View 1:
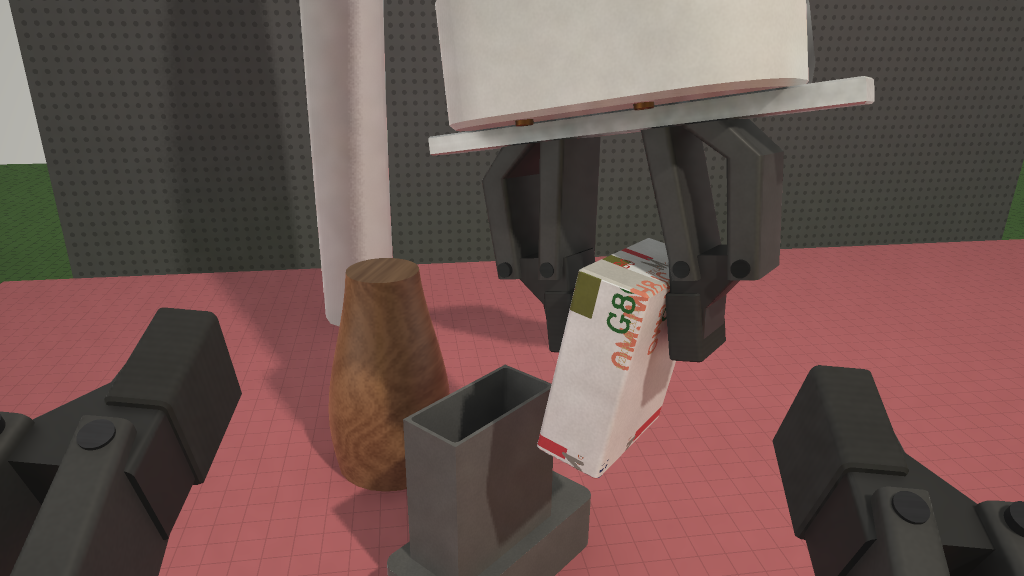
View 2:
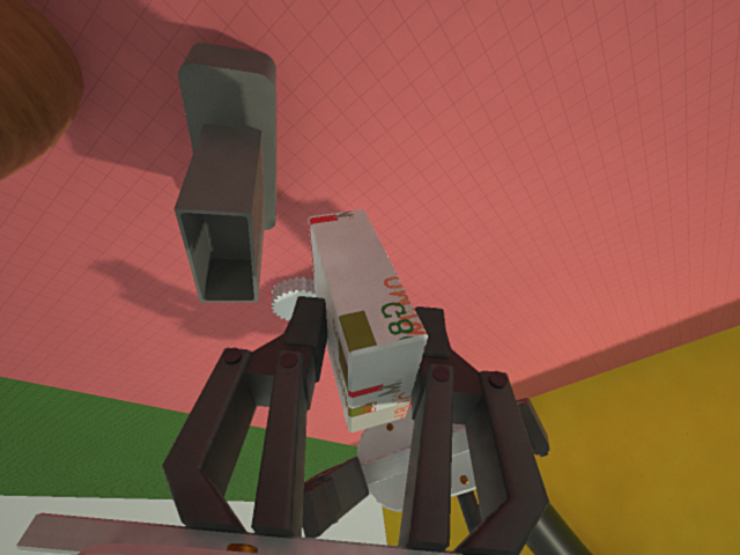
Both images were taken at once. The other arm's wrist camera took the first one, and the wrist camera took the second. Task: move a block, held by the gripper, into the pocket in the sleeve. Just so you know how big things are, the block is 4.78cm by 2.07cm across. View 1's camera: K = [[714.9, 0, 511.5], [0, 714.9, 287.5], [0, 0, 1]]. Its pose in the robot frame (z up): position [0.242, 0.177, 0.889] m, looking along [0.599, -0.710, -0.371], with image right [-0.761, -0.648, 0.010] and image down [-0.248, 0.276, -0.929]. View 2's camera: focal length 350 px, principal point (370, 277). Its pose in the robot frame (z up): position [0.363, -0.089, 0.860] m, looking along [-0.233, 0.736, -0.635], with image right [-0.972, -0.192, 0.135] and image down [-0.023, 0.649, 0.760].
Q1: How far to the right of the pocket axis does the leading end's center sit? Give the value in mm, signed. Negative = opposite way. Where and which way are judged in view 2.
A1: 44

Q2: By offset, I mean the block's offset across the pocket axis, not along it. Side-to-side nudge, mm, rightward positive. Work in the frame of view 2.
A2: -44 mm

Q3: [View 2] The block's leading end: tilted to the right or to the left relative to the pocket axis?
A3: left

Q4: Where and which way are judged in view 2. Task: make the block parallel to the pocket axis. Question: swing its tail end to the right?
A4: no

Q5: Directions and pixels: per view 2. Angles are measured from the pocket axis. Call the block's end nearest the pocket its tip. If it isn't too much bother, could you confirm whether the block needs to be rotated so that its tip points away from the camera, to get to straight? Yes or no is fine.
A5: No

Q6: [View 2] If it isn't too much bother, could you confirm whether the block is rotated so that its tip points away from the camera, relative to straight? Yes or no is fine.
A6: Yes

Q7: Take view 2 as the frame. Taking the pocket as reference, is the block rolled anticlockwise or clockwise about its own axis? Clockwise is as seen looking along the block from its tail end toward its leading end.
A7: anticlockwise

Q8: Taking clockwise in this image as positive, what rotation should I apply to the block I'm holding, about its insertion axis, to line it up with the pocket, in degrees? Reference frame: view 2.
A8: +7.6°

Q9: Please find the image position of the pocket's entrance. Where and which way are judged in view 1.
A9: (482, 401)

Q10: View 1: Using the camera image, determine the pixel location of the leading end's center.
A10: (601, 432)

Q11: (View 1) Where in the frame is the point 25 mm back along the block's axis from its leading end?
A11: (620, 362)

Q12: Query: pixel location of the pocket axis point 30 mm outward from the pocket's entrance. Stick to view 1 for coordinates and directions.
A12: (482, 322)

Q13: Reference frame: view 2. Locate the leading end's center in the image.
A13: (338, 261)

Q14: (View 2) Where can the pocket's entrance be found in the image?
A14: (222, 263)

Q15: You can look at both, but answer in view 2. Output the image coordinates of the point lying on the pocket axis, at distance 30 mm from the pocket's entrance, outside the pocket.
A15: (210, 328)

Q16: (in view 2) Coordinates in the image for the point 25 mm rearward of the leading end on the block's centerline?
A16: (354, 308)

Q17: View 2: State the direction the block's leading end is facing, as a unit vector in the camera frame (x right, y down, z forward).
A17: [-0.29, -0.69, 0.67]

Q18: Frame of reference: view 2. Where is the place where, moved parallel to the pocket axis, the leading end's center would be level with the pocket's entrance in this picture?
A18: (337, 255)

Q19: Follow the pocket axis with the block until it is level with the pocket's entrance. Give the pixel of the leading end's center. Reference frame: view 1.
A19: (600, 441)
